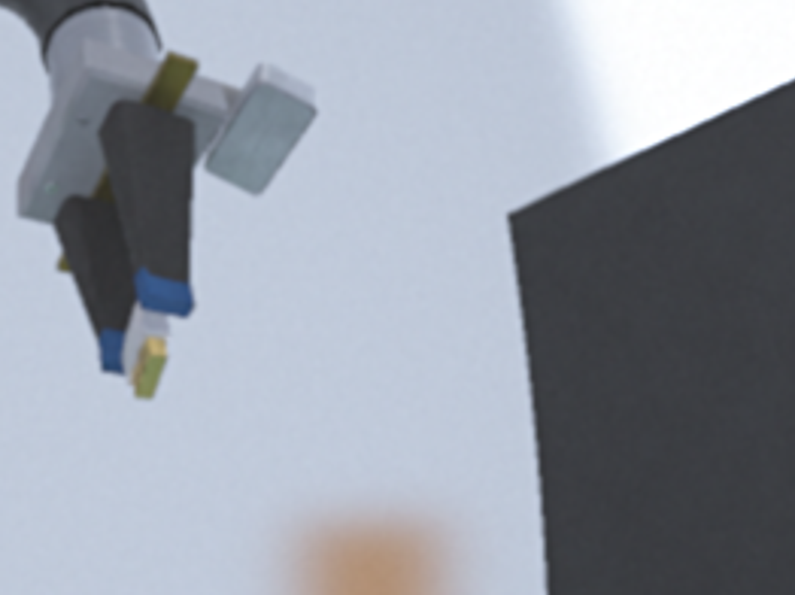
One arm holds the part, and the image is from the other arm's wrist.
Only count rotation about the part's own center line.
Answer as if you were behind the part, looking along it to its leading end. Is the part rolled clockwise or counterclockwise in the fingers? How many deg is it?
clockwise, 10°
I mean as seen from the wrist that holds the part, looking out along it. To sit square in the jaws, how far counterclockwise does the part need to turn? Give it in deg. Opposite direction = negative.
10
